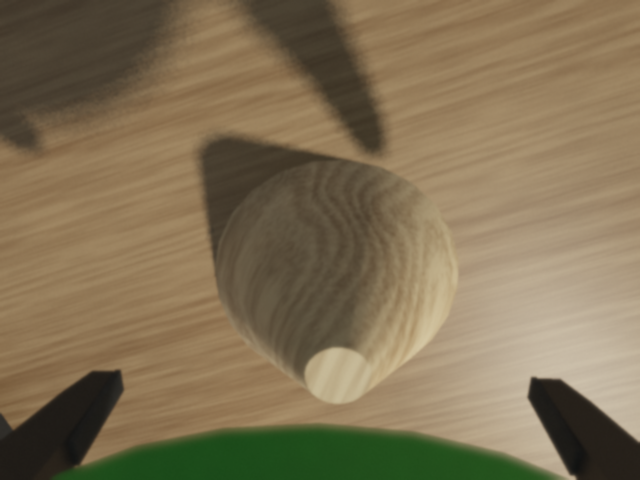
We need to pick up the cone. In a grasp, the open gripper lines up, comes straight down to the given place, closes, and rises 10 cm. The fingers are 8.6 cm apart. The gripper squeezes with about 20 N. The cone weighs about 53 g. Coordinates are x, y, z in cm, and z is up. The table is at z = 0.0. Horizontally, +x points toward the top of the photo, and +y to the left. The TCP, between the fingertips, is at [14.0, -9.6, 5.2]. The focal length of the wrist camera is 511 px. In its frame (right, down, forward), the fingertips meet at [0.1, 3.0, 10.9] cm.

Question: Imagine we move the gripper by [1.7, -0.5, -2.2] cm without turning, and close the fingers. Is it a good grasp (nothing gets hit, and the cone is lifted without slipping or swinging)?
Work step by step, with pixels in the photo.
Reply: Open fingertips: [167, 264] and [524, 269]
Their height above the table: 3.0 cm
Way in: clear.
The fingers overlap it by 0.6 cm from their tips.
They meet a corner or a slope.
That's too steep for friction to hold.
Answer: No
